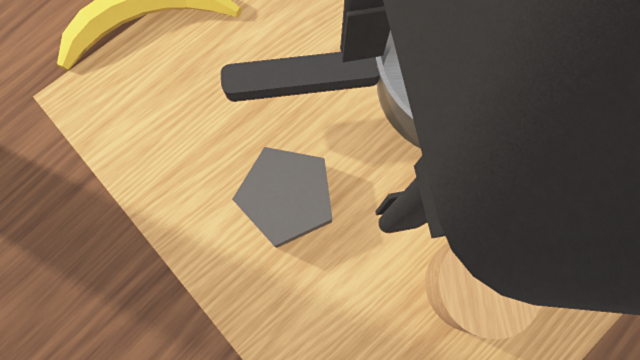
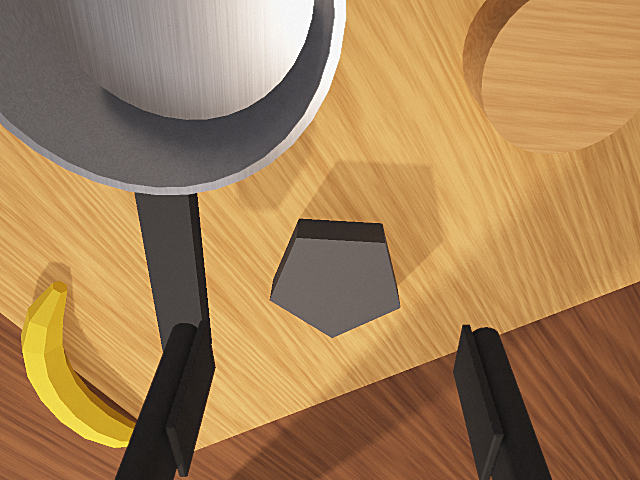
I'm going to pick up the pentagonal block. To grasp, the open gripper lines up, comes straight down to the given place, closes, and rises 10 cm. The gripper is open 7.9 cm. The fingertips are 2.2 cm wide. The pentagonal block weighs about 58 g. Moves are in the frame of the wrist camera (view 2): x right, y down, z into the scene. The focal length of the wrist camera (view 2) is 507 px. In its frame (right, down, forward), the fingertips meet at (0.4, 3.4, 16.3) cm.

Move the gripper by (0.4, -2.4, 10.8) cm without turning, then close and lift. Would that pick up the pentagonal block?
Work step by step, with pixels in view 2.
Open fingertips: (262, 258) and (409, 260)
Their height above the table: 1.2 cm
Way in: clear.
The fingers overlap it by 0.7 cm from their tips.
Width at the pads: 6.2 cm
Once gripped, the pads press on it about 20° from head-on.
Weight: about 58 g
Center of mass: (336, 276), 1.4 cm horizontally from the middle of where it's gripped
The pads can hold that.
Answer: Yes

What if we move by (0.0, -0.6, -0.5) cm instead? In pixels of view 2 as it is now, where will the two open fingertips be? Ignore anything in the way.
(208, 327) and (461, 331)
